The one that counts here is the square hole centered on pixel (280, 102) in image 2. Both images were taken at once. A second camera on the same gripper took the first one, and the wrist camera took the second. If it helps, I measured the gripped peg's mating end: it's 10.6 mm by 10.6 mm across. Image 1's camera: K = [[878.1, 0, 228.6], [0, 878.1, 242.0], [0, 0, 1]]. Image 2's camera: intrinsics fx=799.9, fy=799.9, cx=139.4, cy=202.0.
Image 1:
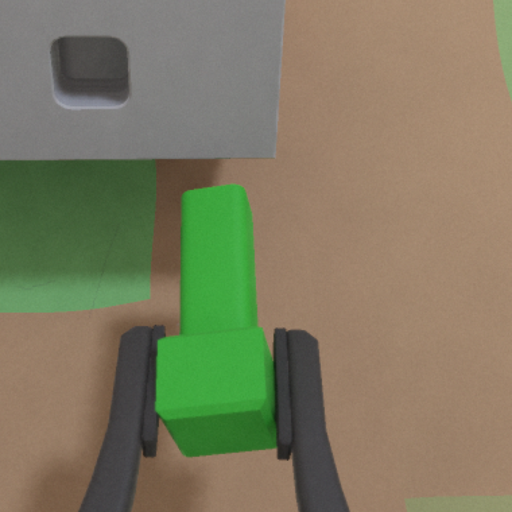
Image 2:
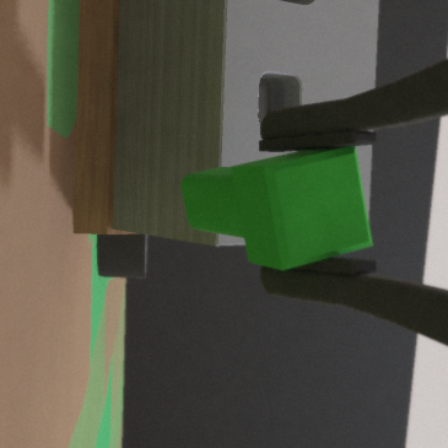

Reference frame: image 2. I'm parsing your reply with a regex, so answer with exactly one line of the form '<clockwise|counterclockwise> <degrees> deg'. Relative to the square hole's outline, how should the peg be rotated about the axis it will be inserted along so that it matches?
clockwise 13 deg
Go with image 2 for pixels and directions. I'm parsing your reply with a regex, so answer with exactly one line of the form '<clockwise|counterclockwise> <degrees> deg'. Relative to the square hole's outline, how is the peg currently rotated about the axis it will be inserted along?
counterclockwise 13 deg
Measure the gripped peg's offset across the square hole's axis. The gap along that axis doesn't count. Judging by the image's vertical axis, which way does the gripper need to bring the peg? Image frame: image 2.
Up
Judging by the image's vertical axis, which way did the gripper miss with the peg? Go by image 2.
Down
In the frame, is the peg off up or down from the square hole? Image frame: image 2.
down
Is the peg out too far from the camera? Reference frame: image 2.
No
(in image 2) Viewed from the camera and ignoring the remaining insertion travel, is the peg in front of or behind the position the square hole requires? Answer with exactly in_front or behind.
in_front
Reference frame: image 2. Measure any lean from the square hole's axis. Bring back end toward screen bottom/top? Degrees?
Toward screen bottom, 2°
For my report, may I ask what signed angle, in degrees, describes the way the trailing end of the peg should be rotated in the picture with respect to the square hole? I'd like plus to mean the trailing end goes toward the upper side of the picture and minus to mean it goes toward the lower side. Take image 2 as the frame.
-2°
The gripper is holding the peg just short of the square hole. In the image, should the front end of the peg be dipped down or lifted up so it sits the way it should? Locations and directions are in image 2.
up
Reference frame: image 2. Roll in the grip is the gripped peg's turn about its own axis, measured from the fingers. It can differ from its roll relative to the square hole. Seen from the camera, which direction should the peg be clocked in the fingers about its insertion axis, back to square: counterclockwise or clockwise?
clockwise
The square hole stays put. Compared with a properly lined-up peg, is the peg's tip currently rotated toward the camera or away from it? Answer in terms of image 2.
The tip is rotated 16° away from the camera.
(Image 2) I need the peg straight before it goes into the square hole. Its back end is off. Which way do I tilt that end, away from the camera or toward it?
Away from the camera.
